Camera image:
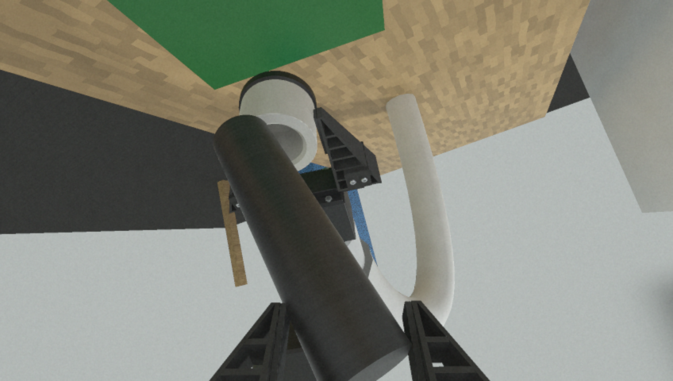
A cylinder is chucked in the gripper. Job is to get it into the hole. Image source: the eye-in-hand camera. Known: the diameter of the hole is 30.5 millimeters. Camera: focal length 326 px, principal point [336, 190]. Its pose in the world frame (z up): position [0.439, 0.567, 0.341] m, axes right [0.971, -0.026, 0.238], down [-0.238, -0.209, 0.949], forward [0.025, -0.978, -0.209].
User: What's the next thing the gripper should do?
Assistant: Swing the cylinder's tail end 23 degrees left and 7 degrees away from the camera, pivoting on its tip. Move the cylinder 18.3 mm right and 9.5 mm away from the camera. Then push it straight in.
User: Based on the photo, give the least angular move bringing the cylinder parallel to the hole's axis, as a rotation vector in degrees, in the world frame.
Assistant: [-2, -21, 11]
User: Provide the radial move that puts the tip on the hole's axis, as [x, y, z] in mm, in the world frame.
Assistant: [13.4, -13.0, 8.8]
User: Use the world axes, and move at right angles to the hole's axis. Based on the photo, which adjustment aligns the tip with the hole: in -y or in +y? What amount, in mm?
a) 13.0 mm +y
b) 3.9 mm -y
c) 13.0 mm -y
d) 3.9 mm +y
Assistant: c
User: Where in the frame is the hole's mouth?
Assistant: [276, 147]
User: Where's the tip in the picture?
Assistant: [242, 140]
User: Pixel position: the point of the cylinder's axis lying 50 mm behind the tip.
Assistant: [278, 205]
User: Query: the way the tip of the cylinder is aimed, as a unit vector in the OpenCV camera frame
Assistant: [-0.48, -0.65, 0.59]
